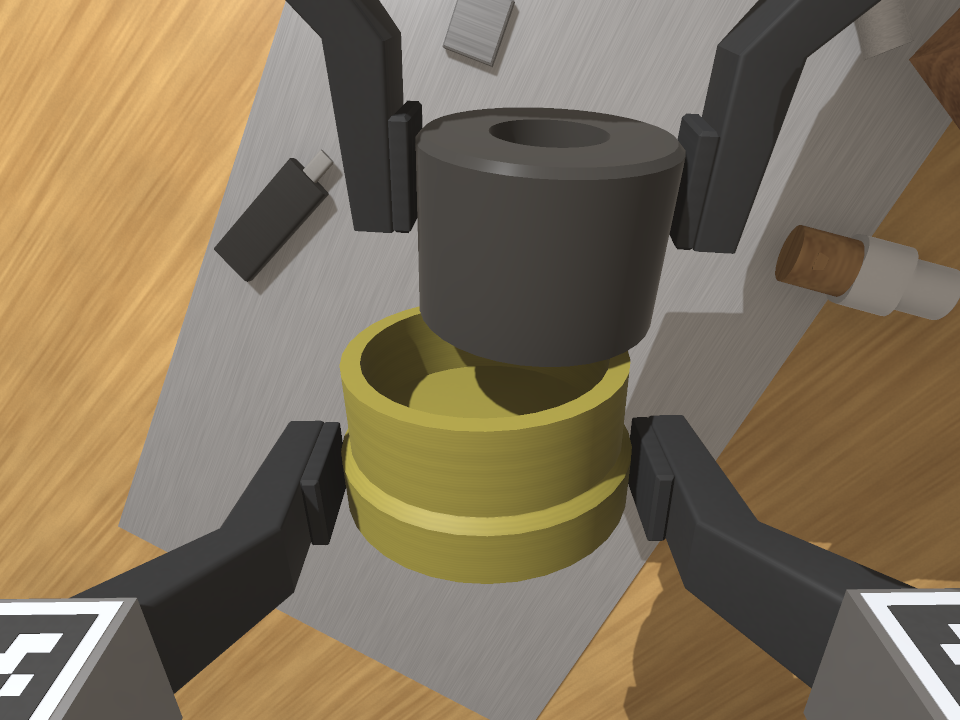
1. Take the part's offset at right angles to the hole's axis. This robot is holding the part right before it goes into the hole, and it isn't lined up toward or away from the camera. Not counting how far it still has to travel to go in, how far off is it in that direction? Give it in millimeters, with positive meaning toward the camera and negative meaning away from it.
-8.7 mm

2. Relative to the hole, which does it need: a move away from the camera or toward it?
toward

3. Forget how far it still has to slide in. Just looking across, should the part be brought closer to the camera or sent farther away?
closer

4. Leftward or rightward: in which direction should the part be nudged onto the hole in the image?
Leftward

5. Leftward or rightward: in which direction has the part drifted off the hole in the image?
Rightward

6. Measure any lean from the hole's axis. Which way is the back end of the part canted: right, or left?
It's canted right.

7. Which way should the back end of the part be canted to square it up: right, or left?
It should be canted left.

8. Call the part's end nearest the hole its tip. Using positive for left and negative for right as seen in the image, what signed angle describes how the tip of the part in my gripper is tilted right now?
3°

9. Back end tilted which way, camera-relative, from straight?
Toward the camera.

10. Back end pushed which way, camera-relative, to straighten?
Away from the camera.
